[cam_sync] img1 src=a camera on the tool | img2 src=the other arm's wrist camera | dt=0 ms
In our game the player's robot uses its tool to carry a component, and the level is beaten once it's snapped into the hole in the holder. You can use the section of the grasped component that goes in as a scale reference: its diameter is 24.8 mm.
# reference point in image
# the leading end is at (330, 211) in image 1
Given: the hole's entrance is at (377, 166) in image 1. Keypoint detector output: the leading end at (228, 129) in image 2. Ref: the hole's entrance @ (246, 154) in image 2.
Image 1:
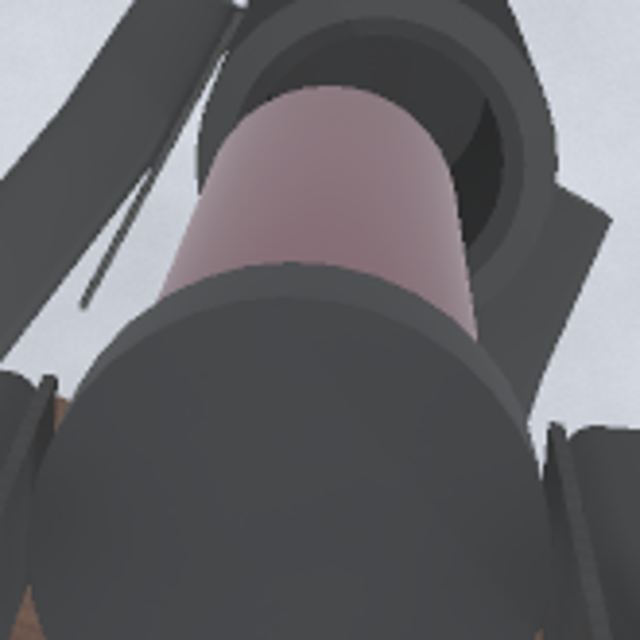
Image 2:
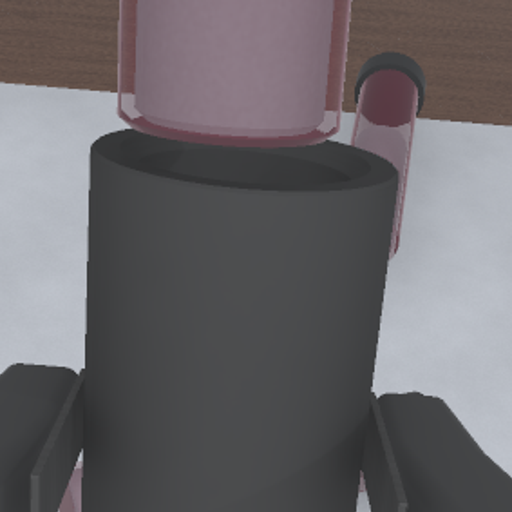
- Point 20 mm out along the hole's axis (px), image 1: (376, 206)
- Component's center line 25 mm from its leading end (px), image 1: (324, 259)
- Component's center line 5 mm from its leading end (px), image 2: (231, 82)
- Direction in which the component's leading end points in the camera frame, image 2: [-0.08, 0.92, 0.38]
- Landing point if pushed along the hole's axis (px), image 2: (226, 162)
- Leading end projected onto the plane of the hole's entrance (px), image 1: (331, 203)
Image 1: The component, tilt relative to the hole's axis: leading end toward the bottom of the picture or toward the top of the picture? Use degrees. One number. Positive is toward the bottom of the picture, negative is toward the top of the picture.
2
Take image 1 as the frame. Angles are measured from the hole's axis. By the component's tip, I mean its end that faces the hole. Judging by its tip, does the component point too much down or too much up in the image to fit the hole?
down
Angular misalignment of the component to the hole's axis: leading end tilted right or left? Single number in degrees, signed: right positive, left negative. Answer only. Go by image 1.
0
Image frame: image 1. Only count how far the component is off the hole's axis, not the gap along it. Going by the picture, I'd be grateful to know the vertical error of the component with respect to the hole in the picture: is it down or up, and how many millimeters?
Down, 4 mm
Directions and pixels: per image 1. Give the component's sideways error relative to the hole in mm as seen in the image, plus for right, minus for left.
-5 mm
